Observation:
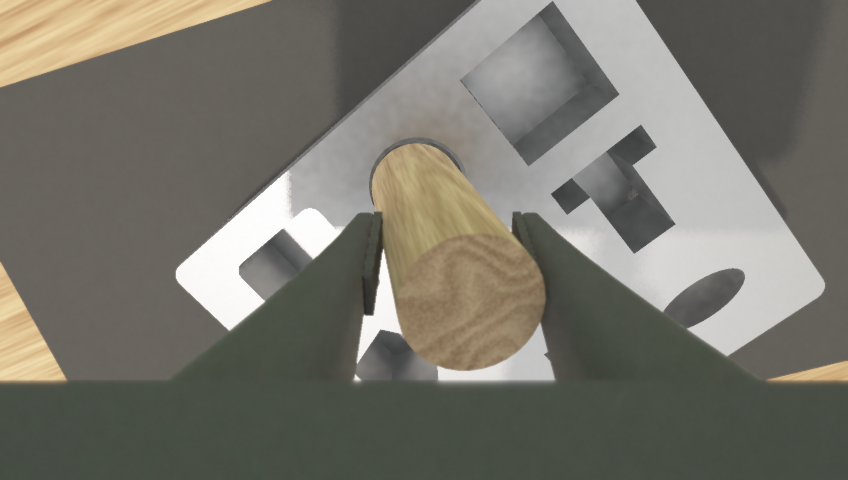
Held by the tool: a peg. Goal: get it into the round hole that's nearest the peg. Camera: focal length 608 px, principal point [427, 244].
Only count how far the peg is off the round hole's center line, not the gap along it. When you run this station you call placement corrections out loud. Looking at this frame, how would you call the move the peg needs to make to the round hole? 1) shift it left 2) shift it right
2

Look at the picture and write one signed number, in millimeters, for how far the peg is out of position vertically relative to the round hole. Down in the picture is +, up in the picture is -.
-0.6 mm

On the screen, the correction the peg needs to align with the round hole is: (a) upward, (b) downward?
(b) downward

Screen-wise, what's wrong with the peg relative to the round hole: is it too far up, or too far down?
It's too far up on the screen.

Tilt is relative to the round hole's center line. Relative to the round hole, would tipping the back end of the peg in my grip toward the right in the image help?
No

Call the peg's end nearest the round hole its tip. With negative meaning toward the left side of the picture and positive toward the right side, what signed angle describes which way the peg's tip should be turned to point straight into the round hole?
+7.9°
